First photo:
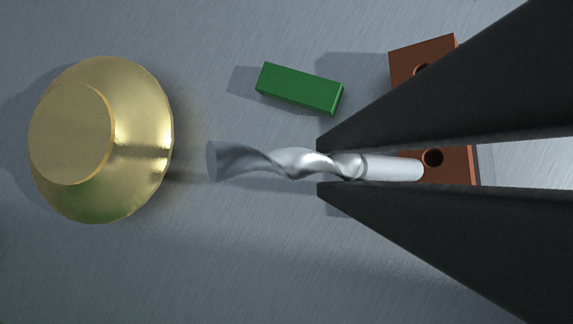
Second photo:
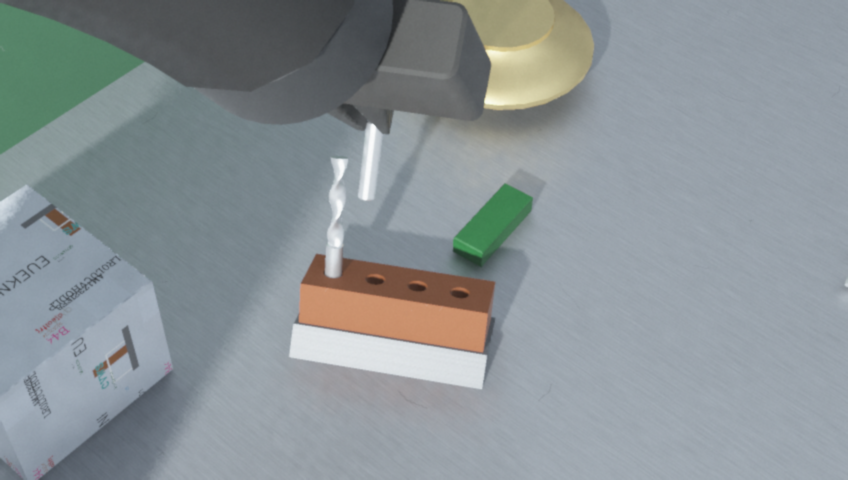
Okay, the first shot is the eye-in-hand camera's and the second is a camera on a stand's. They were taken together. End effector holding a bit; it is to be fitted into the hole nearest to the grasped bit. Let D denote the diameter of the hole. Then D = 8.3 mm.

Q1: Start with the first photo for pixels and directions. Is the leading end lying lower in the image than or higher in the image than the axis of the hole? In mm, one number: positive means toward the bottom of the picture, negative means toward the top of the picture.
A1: 6
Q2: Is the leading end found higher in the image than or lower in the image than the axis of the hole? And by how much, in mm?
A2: lower, 6 mm
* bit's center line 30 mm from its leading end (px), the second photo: x=374, y=133
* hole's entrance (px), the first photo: x=432, y=157
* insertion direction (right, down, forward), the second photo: [-0.08, 0.87, 0.48]
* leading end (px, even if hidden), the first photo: x=413, y=169
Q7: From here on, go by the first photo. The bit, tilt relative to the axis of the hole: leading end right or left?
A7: right
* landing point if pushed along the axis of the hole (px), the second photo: x=361, y=278
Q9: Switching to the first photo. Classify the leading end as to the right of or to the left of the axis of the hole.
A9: right
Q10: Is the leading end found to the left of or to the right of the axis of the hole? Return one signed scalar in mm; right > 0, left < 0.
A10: 1
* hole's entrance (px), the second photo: x=375, y=279
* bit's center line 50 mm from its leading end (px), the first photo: x=319, y=165
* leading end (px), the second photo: x=366, y=198
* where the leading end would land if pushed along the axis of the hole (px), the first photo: x=436, y=172
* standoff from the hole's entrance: 42 mm
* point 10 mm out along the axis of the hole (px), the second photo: x=376, y=260
